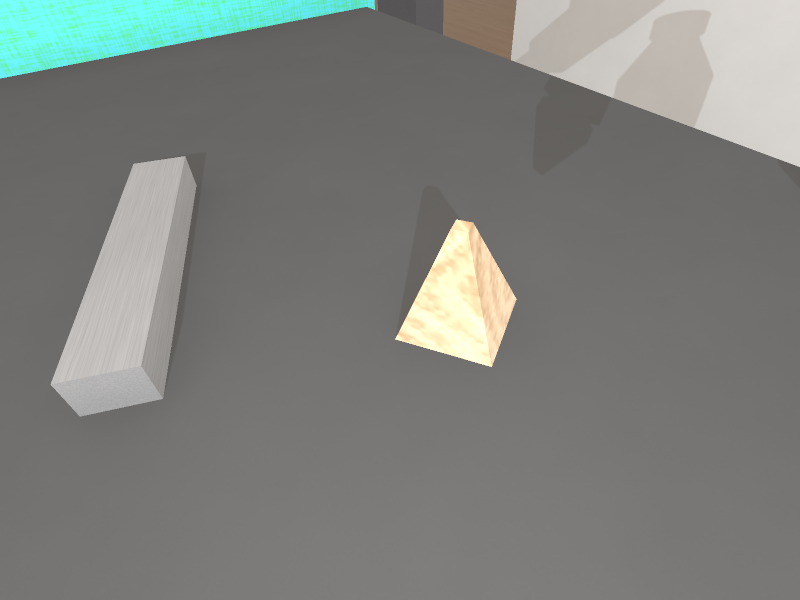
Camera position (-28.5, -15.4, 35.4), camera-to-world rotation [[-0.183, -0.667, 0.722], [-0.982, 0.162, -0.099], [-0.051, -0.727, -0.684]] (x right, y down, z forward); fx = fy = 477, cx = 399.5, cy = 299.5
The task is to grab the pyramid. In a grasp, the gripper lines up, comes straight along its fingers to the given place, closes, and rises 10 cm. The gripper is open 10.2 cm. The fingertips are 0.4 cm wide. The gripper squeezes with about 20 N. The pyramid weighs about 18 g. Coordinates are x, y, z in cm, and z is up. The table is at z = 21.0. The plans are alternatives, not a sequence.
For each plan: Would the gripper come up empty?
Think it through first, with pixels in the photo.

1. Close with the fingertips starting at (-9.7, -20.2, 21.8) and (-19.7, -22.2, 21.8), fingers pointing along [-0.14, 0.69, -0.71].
Open fingertips: (439, 229) and (567, 383)
Their height above the table: 0.8 cm
Way in: clear.
The fingers overlap it by 0.8 cm from their tips.
They meet a corner or a slope.
That's too steep for friction to hold.
Answer: Yes

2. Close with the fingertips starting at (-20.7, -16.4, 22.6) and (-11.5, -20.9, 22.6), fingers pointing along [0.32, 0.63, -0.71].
Open fingertips: (406, 429) and (466, 236)
Their height above the table: 1.6 cm
Way in: clear.
The fingers overlap it by 2.1 cm from their tips.
Width at the pads: 2.9 cm
Once gripped, the pads press on it about 20° from head-on.
Weight: about 18 g
Center of mass: (458, 294)
The pads can hold that.
Answer: No

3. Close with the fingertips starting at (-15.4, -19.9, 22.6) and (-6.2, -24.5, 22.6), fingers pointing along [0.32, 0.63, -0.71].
Open fingertips: (468, 294) and (501, 169)
Their height above the table: 1.6 cm
Way in: a finger hits the pyramid at (486, 280).
Answer: Yes

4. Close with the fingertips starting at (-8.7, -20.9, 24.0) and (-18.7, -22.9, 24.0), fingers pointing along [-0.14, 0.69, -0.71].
Open fingertips: (449, 178) and (587, 316)
Their height above the table: 3.0 cm
Way in: clear.
Between the pads: nothing. They close 1.0 cm short of it.
Answer: Yes

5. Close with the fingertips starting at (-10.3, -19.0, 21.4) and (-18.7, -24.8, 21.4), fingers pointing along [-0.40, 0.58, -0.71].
Open fingertips: (419, 247) and (619, 356)
Their height above the table: 0.4 cm
Way in: clear.
The fingers overlap it by 0.3 cm from their tips.
They meet a corner or a slope.
That's too steep for friction to hold.
Answer: Yes

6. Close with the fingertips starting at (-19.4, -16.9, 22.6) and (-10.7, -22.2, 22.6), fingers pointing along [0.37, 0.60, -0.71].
Open fingertips: (415, 393) and (487, 222)
Their height above the table: 1.6 cm
Way in: clear.
The fingers overlap it by 1.7 cm from their tips.
Width at the pads: 2.8 cm
Once gripped, the pads press on it about 20° from head-on.
Weight: about 18 g
Center of mass: (458, 294)
The pads can hold that.
Answer: No
